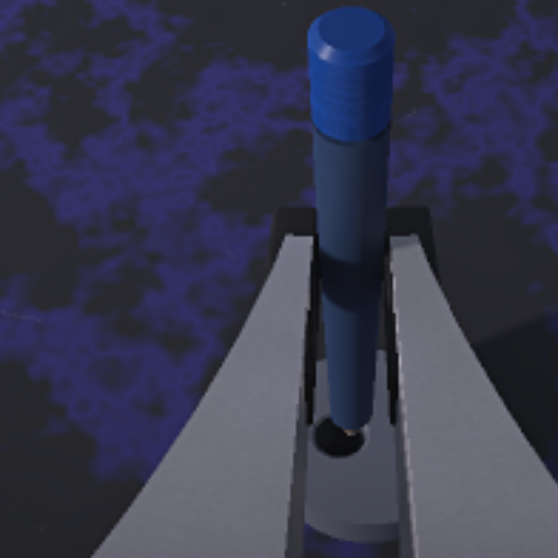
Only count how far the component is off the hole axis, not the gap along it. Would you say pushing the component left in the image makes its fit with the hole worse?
No
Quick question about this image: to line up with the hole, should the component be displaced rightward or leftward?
It should be displaced leftward.
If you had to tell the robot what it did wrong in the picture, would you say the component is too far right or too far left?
I'd say it's too far right.
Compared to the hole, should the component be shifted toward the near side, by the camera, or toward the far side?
Toward the far side, 6.4 mm.
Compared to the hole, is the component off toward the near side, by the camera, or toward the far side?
Toward the near side, 6.4 mm.
